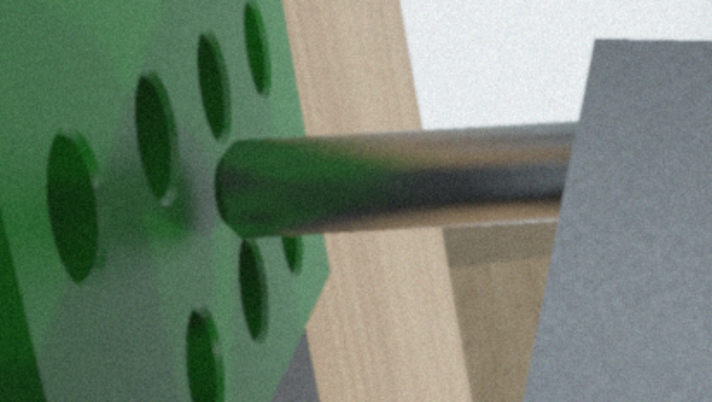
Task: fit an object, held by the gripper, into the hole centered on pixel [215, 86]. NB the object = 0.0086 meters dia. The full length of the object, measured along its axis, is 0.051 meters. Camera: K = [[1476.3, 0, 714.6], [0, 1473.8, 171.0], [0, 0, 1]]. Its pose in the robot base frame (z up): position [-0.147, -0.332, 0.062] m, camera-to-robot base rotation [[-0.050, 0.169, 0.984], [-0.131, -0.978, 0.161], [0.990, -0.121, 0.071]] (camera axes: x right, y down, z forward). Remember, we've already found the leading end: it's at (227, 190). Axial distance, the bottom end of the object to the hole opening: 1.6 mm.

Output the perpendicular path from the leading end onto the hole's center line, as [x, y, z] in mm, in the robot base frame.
[5.0, 10.7, 0.0]
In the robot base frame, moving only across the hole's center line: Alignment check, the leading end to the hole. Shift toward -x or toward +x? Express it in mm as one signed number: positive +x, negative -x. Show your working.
Move toward the bottom of the picture ≈ -9.3 mm, along [0.22, -0.97, 0.00]
Move away from the viewer ≈ 7.3 mm, along [0.97, 0.22, 0.00]
x: -9.3 × 0.22 + 7.3 × 0.97 = 5.0 mm
Answer: 5.0
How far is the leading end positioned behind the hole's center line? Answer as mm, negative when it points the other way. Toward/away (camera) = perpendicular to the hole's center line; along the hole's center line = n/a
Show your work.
Leading end at (227, 190), hole at (215, 86)
Gap along the axis ≈ 1.6 mm
Pushed straight in, it lands at (208, 192)
Its miss has a component of 21.6 px toward the viewer
Scale that way ≈ 2.97 px/mm
Offset = 21.6 / 2.97 = 7.3 mm
Answer: -7.3
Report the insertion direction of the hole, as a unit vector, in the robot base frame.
[0.00, 0.00, -1.00]
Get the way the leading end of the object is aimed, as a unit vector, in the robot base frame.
[0.10, 0.08, -0.99]
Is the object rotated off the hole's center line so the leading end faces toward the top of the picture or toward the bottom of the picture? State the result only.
up
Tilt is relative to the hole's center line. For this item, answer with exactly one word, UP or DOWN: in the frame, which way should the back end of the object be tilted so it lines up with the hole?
UP
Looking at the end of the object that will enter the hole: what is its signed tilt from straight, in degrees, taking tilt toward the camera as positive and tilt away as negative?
-7°
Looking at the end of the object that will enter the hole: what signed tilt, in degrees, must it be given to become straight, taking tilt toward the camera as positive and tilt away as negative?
7°
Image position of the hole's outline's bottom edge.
(222, 139)
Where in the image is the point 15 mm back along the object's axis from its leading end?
(398, 180)
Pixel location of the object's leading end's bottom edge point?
(230, 224)
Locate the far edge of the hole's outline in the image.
(228, 86)
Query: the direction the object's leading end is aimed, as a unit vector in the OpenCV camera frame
[-1.00, 0.06, 0.04]
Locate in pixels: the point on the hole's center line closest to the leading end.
(233, 84)
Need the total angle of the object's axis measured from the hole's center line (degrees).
8
